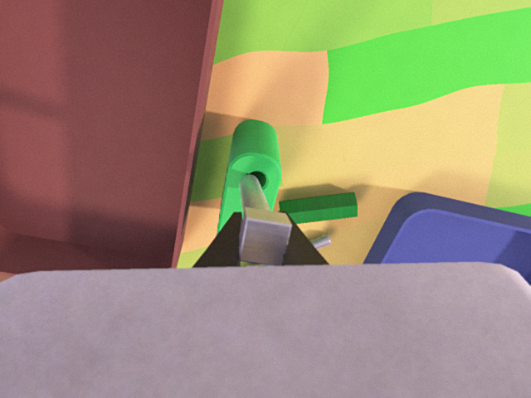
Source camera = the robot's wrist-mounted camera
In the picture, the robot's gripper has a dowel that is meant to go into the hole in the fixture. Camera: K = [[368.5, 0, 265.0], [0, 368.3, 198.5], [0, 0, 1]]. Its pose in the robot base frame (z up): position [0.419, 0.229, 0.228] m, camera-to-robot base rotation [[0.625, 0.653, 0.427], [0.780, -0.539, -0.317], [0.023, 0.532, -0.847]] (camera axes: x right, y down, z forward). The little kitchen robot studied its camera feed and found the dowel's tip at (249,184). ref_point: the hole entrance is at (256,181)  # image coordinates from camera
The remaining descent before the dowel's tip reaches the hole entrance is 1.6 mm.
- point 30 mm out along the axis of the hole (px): (256,214)
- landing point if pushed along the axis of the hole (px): (249,182)

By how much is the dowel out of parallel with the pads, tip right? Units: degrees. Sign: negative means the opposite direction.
-4

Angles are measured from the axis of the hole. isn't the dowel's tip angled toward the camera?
no

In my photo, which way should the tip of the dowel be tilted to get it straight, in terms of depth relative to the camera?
Toward the camera

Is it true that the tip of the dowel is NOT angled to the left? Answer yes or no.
no

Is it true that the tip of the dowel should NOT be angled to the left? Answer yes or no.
yes

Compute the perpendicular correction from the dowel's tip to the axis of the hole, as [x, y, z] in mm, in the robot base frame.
[1.7, 3.3, 0.0]

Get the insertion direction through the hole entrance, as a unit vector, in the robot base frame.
[0.00, 0.00, -1.00]

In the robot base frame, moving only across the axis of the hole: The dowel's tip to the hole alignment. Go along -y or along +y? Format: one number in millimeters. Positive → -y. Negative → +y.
-3.3

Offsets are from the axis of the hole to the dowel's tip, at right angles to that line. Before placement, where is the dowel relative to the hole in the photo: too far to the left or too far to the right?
It's too far to the left.

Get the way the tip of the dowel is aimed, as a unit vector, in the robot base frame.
[0.19, -0.25, -0.95]

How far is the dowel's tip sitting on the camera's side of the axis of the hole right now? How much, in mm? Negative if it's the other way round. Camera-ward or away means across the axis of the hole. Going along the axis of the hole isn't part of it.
-0.8
